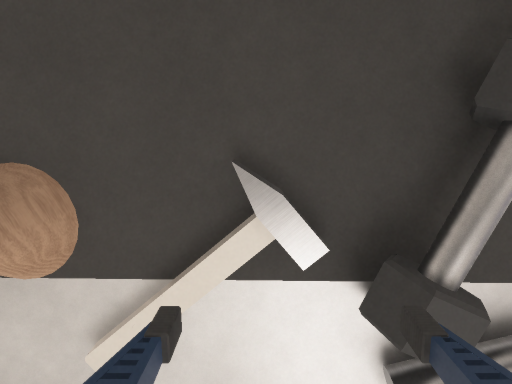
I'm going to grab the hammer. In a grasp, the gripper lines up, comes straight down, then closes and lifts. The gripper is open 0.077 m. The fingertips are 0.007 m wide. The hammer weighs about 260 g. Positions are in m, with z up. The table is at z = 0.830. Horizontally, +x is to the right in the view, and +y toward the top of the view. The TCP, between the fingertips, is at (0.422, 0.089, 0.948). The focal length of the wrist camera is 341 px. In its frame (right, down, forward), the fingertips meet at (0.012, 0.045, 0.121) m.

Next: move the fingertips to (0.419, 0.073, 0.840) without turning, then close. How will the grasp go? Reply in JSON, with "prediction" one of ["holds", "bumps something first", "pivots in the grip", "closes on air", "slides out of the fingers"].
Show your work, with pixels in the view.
Open fingertips: (215, 253) and (330, 252)
Their height above the table: 0.010 m
Way in: a finger hits the hammer at (203, 260).
Answer: {"prediction": "bumps something first"}

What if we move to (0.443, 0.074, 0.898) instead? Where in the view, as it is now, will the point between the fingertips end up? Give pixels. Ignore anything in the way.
(323, 292)

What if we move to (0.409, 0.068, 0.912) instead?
(255, 318)

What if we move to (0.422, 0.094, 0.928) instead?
(286, 280)

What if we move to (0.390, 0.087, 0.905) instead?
(216, 273)

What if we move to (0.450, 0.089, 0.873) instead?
(328, 247)

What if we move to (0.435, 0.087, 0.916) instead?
(314, 284)
